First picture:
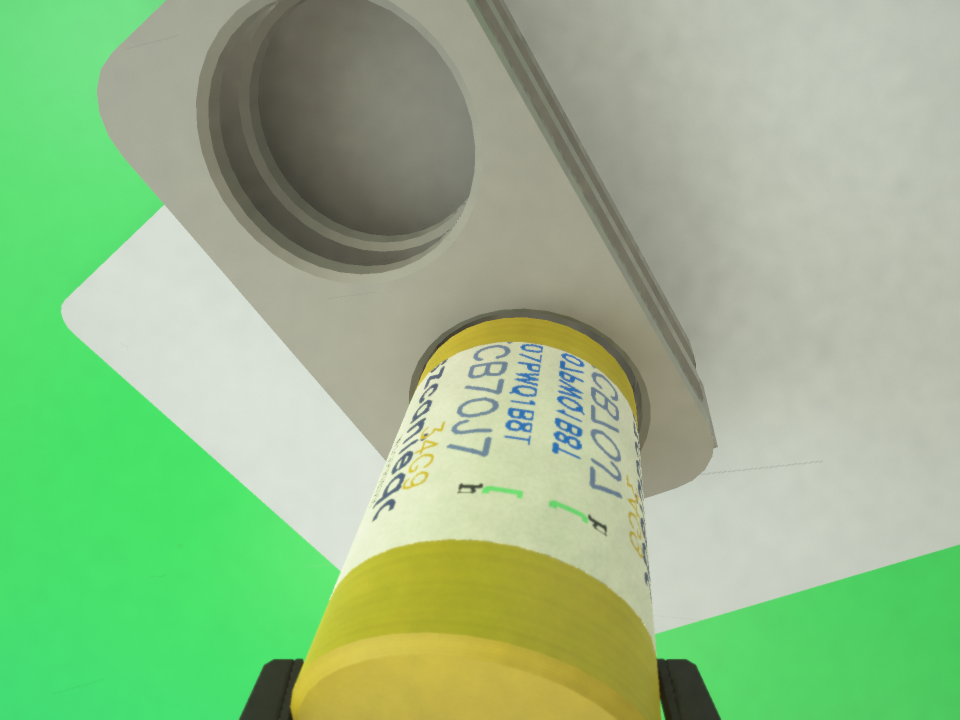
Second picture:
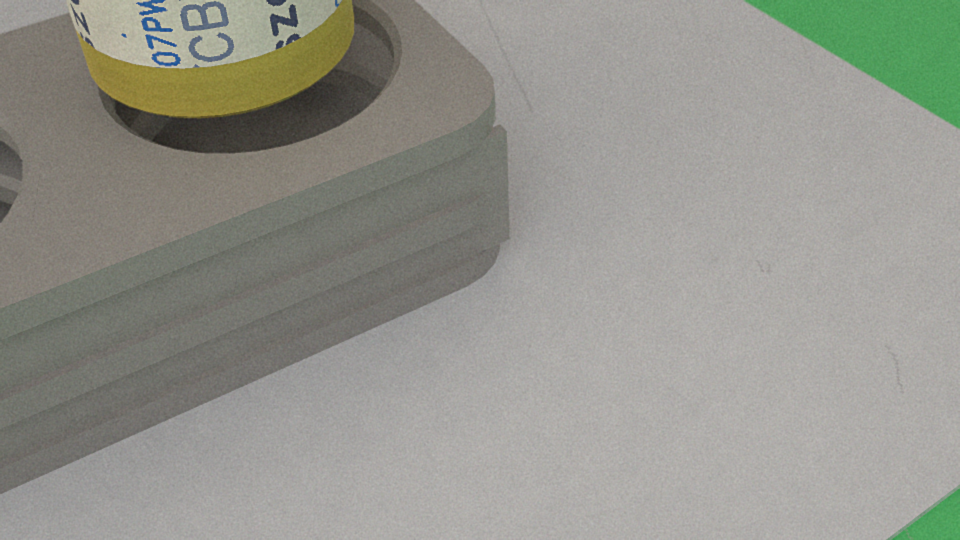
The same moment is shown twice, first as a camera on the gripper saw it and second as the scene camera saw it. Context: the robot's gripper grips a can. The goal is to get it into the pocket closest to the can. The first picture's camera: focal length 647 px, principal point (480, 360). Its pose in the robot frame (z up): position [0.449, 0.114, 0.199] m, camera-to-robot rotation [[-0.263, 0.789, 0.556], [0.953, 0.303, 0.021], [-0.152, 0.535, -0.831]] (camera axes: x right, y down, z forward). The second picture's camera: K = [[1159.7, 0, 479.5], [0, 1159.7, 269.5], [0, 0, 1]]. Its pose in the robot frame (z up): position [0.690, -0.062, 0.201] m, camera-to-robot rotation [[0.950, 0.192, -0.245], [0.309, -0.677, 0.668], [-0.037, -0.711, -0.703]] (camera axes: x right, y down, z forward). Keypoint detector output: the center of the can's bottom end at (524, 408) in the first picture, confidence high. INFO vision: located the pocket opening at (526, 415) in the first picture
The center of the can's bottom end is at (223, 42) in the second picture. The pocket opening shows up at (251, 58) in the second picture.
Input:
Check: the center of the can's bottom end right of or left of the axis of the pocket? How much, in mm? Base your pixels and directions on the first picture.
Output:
0.7 mm left

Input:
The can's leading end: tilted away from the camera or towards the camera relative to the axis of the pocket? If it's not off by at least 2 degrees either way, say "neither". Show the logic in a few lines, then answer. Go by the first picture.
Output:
Leading end at (524, 408)
50 mm back along its center line: (503, 545)
If it were straight, that would be at (503, 545)
The difference has a component of 0.0 px towards the camera
At about 3.12 px/mm, that's 0.0 / 3.12 = 0.0 mm
Its tail end leans asin(0.0 / 50) = 0° that way
Answer: neither

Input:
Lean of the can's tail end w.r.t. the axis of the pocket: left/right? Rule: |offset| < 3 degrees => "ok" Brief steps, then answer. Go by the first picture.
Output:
Leading end at (524, 408)
50 mm back along its center line: (503, 545)
If it were straight, that would be at (503, 545)
The difference has a component of 0.0 px left
At about 4.6 px/mm, that's 0.0 / 4.6 = 0.0 mm
Its tail end leans asin(0.0 / 50) = 0° that way
Answer: ok

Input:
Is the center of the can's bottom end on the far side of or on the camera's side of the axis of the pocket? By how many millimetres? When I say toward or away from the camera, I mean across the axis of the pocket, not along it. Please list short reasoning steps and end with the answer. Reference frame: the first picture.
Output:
The first picture: leading end at (524, 408), pocket at (526, 415)
The second picture: leading end at (223, 42), pocket at (251, 58)
Let g be the gap along the axis, d the offset away from the first picture's camera, and s the offset to the right in the first picture
s ≈ -0.7 mm
In the first picture it looks -1.8 mm out along the axis: 0.61 g + 0.79 d = -1.8
In the second picture it looks 4.5 mm out along the axis: 0.84 g - 0.2 d + 0.51 s = 4.5
Solving: g = 4.4 mm, d = -5.7 mm
Answer: 5.7 mm to the camera's side
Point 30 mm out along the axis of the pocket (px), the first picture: (515, 487)
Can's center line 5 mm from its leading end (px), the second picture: (219, 24)
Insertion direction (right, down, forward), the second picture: [0.04, 0.71, 0.70]
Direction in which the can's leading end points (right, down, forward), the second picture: [0.04, 0.71, 0.70]
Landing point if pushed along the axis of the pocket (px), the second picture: (227, 59)
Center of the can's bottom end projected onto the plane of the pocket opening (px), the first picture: (526, 399)
